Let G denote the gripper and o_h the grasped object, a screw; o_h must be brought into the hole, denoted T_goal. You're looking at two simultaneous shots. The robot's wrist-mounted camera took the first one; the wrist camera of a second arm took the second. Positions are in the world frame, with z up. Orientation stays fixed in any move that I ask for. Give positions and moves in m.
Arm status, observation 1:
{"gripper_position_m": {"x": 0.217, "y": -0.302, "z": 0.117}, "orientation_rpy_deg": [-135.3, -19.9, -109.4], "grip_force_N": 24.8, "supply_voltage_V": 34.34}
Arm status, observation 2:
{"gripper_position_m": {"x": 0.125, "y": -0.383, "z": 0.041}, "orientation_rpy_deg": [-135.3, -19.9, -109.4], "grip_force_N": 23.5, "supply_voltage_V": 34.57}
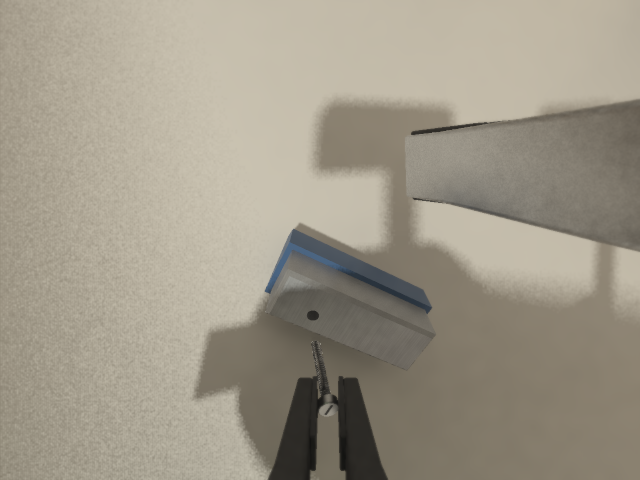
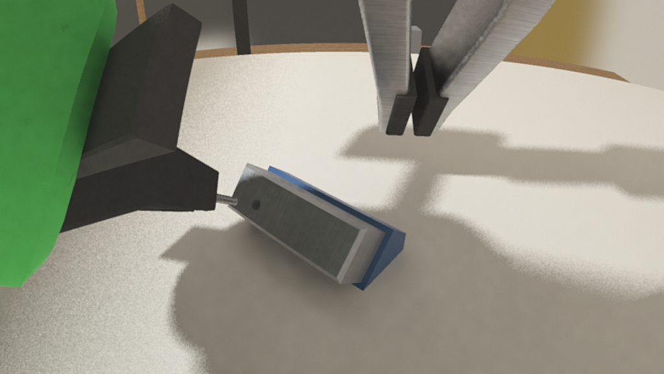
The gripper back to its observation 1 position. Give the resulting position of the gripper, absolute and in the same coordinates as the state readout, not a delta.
{"x": 0.217, "y": -0.302, "z": 0.117}

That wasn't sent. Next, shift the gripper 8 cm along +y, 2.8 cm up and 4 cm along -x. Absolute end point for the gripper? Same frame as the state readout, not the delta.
{"x": 0.085, "y": -0.303, "z": 0.069}
